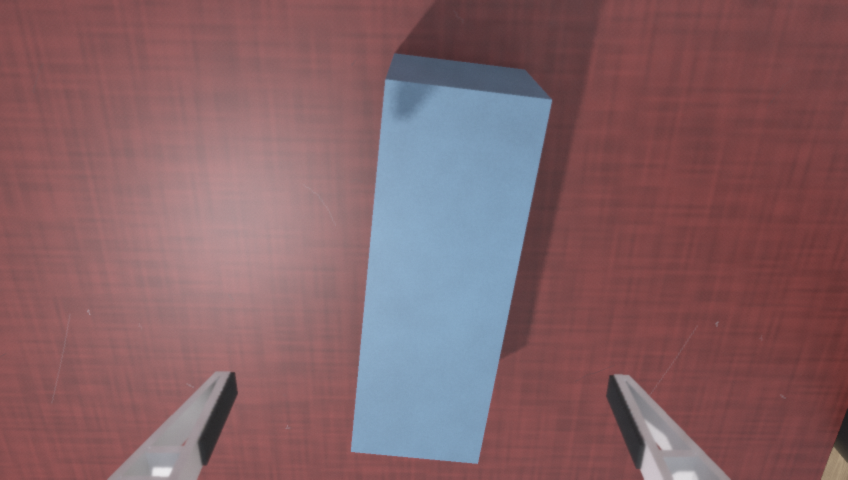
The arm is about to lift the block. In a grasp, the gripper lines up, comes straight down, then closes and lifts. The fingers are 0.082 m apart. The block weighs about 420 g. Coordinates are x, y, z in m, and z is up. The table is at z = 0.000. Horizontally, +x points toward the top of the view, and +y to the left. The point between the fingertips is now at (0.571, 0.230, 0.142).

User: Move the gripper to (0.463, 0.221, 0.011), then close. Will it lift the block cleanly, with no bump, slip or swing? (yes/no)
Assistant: no

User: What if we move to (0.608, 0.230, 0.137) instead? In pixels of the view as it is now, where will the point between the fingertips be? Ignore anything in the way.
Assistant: (422, 217)

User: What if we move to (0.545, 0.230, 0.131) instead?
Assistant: (422, 439)

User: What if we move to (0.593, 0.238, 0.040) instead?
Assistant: (400, 155)
